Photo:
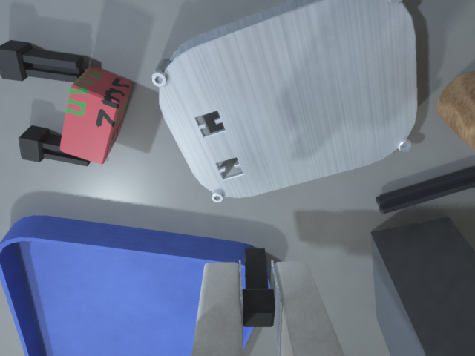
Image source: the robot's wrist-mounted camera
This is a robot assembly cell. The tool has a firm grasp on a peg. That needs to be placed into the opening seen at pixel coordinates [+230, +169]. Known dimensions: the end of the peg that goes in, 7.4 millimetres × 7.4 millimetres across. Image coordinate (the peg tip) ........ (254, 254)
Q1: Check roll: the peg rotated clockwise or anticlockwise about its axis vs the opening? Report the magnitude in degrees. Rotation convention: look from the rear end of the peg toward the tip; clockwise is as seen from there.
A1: clockwise, 18.8°
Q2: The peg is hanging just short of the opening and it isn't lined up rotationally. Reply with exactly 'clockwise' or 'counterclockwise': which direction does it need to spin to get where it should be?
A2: counterclockwise
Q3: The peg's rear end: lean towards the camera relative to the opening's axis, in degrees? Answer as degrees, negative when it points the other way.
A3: -0.9
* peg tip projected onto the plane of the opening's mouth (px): (251, 208)
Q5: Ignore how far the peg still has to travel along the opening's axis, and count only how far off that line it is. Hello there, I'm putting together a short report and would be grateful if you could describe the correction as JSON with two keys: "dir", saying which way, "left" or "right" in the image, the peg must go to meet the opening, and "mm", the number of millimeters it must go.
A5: {"dir": "left", "mm": 8.2}
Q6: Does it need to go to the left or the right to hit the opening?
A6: left
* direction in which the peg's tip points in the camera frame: [0.01, -0.61, 0.79]
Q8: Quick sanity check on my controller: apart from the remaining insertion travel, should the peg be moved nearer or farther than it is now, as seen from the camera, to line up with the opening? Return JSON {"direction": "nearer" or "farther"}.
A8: {"direction": "nearer"}
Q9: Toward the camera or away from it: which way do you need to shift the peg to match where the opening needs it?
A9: Toward
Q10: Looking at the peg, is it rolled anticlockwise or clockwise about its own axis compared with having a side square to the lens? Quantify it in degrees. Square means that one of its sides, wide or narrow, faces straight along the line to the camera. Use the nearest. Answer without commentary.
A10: clockwise, 3.8°
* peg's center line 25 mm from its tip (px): (258, 315)
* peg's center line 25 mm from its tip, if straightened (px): (259, 314)
